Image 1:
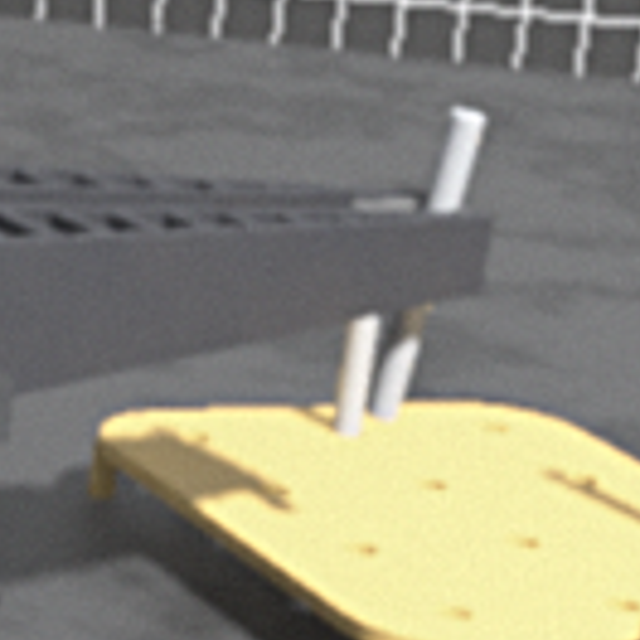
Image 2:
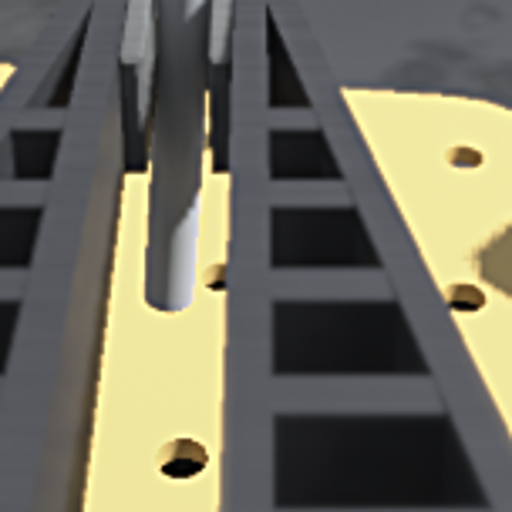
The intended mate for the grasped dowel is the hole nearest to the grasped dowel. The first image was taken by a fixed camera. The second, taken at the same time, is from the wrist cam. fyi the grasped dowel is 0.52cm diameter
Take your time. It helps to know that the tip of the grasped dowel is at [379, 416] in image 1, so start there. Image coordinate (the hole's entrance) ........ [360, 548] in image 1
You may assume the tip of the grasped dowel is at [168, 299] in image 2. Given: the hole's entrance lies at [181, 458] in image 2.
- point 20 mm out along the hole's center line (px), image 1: [378, 432]
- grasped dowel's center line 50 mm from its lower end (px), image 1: [466, 119]
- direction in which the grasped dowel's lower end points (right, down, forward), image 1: [-0.19, 0.90, 0.40]
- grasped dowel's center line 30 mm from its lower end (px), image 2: [184, 35]
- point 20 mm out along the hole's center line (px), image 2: [177, 319]
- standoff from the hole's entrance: 22 mm
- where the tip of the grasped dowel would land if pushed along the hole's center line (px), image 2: [174, 455]
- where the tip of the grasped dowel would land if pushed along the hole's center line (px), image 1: [358, 546]
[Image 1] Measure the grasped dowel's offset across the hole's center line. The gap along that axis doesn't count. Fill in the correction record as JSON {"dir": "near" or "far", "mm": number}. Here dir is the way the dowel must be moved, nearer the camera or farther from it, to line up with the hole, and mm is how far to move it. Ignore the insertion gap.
{"dir": "near", "mm": 1}
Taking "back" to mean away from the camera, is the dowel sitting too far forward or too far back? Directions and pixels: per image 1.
too far back
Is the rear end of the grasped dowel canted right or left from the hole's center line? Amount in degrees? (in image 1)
right, 7°
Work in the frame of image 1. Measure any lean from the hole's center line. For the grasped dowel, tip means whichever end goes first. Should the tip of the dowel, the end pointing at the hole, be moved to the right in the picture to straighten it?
Yes
